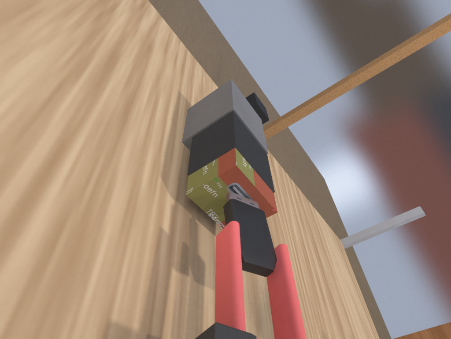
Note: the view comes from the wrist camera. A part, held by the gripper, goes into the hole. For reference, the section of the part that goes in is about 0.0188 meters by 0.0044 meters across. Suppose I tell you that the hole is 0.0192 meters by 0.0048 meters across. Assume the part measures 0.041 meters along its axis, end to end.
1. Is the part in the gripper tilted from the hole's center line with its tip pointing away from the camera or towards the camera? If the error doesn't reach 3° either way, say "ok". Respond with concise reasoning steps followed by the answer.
If it were straight, the part would be seen about 43° from end-on
It's seen about 47° from end-on
Its rear end leans 47 - 43 = 4° away from the camera, so its tip points towards the camera
=> towards
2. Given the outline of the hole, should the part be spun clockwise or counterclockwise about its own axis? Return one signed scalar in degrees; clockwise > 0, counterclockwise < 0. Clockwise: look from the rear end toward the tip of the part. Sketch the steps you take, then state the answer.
Across its tip, its midline runs from [227, 193] to [256, 205]
Matched to the hole, that would run from [232, 189] to [251, 208]
So it's rolled about 20° counterclockwise
=> 20
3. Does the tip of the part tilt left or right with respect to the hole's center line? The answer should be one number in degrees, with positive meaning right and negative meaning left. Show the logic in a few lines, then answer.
Tip at [242, 199]
30 mm back along its center line: [251, 247]
If it were straight, that would be at [245, 245]
The difference has a component of 5.9 px right
At about 2.23 px/mm, that's 5.9 / 2.23 = 2.6 mm
Its rear end leans asin(2.6 / 30) = 5° that way, so its tip points left
=> -5
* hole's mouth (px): [242, 196]
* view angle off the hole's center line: 43°
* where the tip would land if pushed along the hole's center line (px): [242, 196]
